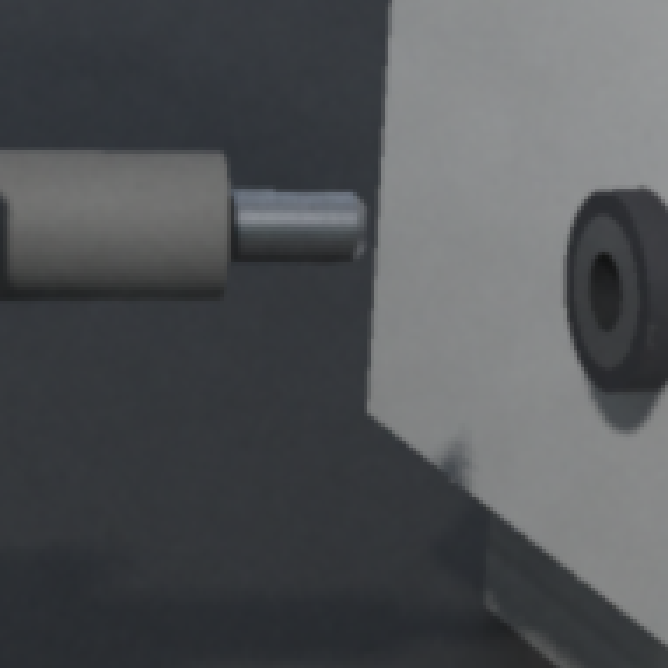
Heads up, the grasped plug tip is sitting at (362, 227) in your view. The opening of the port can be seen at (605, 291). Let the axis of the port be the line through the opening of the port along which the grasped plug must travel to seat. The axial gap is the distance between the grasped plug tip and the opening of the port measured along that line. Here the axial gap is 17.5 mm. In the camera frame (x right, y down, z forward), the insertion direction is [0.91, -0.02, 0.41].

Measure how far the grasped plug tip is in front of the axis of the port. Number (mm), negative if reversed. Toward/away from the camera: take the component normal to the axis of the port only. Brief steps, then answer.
Leading end at (362, 227), port at (605, 291)
Gap along the axis ≈ 17.5 mm
Pushed straight in, it lands at (569, 218)
Its miss has a component of 32.2 px away from the viewer
Scale that way ≈ 5.25 px/mm
Offset = 32.2 / 5.25 = 6.1 mm
Final answer: -6.1

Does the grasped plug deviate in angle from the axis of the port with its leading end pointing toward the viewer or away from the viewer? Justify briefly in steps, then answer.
If it were straight, the grasped plug would be seen about 69° from end-on
It's seen about 81° from end-on
Its tail end leans 81 - 69 = 12° away from the viewer, so its leading end points toward the viewer
Final answer: Toward

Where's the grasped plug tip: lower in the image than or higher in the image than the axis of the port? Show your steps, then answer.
Leading end at (362, 227), port at (605, 291)
Gap along the axis ≈ 17.5 mm
Pushed straight in, it lands at (569, 218)
Its miss has a component of 75.0 px toward the top of the picture
Scale that way ≈ 12.85 px/mm
Offset = 75.0 / 12.85 = 5.8 mm
Final answer: Higher

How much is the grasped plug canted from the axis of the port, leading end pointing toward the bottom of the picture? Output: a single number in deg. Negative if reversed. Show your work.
Leading end at (362, 227)
20 mm back along its center line: (102, 225)
If it were straight, that would be at (115, 239)
The difference has a component of 14.6 px toward the top of the picture
At about 13.22 px/mm, that's 14.6 / 13.22 = 1.1 mm
Its tail end leans asin(1.1 / 20) = 3° that way, so its leading end points toward the bottom of the picture
Final answer: 3
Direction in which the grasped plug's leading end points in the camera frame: [0.98, 0.02, 0.20]
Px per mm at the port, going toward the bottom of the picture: 13.0
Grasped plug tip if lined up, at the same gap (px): (395, 302)
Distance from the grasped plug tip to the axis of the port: 8.5 mm
